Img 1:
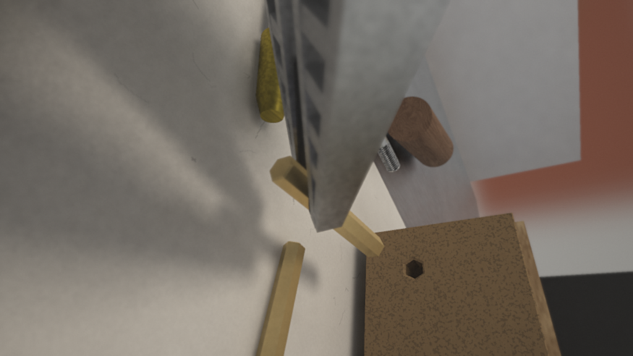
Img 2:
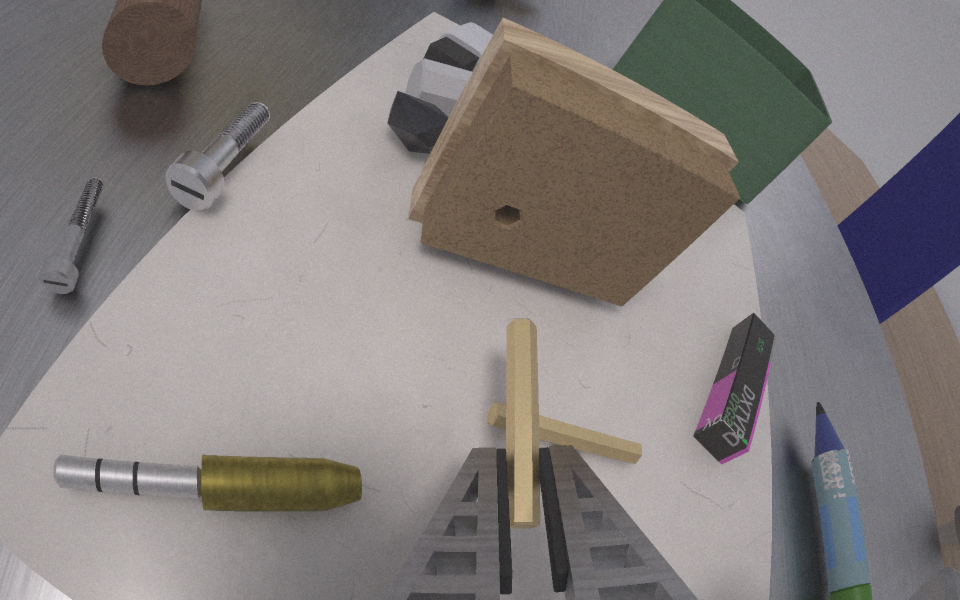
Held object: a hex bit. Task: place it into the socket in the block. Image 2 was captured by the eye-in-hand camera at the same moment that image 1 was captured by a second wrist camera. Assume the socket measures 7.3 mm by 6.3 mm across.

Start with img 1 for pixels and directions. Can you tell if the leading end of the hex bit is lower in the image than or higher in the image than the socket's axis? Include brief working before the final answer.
Tip at x=374, y=247, socket at x=413, y=268
Gap along the axis ≈ 30.4 mm
Pushed straight in, it lands at x=407, y=279
Its miss has a component of 10.0 px down in the image
Scale that way ≈ 2.7 px/mm
Offset = 10.0 / 2.7 = 3.7 mm
Answer: lower
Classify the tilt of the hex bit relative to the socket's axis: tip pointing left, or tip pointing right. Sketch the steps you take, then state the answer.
Tip at x=374, y=247
30 mm back along its center line: x=319, y=200
If it were straight, that would be at x=324, y=199
The difference has a component of 5.3 px left
At about 3.8 px/mm, that's 5.3 / 3.8 = 1.4 mm
Its tail end leans asin(1.4 / 30) = 3° that way, so its tip points right
Answer: right
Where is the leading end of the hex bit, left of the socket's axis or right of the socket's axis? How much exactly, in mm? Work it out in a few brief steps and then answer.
Tip at x=374, y=247, socket at x=413, y=268
Gap along the axis ≈ 30.4 mm
Pushed straight in, it lands at x=407, y=279
Its miss has a component of 7.6 px left
Scale that way ≈ 2.72 px/mm
Offset = 7.6 / 2.72 = 2.8 mm
Answer: left, 2.8 mm
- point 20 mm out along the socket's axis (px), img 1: x=394, y=247
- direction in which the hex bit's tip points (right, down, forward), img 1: [0.56, 0.51, 0.65]
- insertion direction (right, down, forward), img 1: [0.52, 0.53, 0.67]
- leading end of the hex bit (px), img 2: x=521, y=324
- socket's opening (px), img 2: x=507, y=217
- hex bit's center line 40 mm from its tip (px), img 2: x=522, y=501
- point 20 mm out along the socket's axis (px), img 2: x=509, y=278
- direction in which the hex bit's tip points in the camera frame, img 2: [0.03, -0.83, 0.56]
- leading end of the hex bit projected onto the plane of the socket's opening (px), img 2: x=517, y=228
